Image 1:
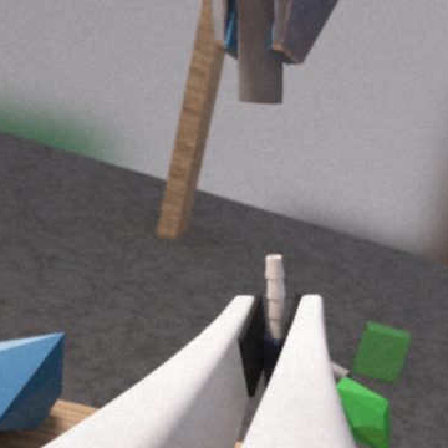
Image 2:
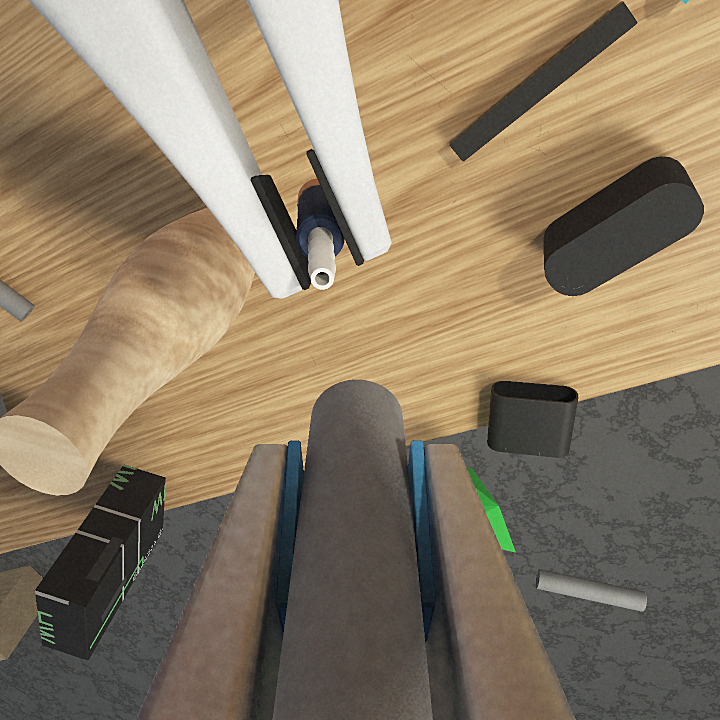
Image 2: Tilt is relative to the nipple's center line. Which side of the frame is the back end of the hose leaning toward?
Left

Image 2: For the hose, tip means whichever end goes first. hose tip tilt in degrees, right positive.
4

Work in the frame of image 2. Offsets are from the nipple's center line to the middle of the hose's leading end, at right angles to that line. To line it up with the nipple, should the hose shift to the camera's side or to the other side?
the camera's side

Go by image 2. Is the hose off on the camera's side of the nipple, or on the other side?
the other side

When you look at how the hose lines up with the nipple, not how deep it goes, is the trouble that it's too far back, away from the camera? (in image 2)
Yes

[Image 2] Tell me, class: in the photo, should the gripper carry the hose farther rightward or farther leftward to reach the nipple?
It should carry it farther leftward.

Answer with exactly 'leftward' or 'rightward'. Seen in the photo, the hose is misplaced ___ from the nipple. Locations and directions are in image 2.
rightward
